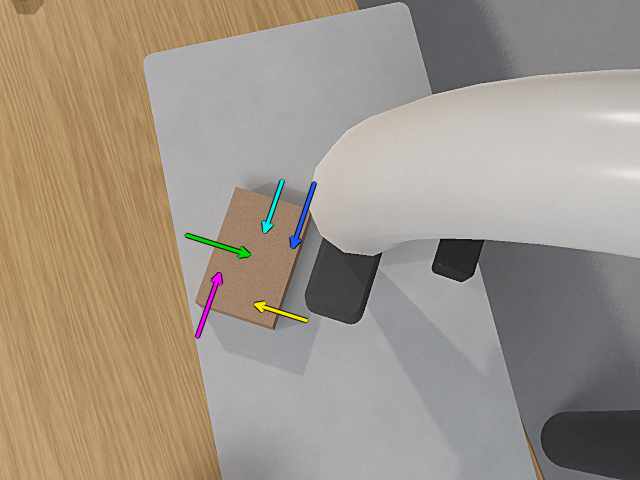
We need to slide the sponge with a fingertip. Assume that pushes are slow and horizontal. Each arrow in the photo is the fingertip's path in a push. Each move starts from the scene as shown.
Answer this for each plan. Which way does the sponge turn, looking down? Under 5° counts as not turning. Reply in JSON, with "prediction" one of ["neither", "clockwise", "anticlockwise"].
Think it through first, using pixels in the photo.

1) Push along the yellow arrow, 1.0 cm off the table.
Center of mass: (255, 258)
Path: (306, 320) to (255, 304)
Looking along the push, its line passes 3.5 cm left of the center of mass.
Pushing on the left turns it clockwise.
Answer: {"prediction": "clockwise"}

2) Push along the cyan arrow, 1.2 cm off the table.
Center of mass: (255, 258)
Path: (282, 180) to (265, 231)
The line of the push goes through the center of mass.
That leaves almost no lever to turn it.
Answer: {"prediction": "neither"}

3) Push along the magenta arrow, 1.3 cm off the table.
Center of mass: (255, 258)
Path: (197, 336) to (219, 274)
Looking along the push, its line passes 2.4 cm left of the center of mass.
Pushing on the left turns it clockwise.
Answer: {"prediction": "clockwise"}

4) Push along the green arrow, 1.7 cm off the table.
Center of mass: (255, 258)
Path: (186, 235) to (248, 254)
Looking along the push, its line passes 0.1 cm left of the center of mass.
That leaves almost no lever to turn it.
Answer: {"prediction": "neither"}
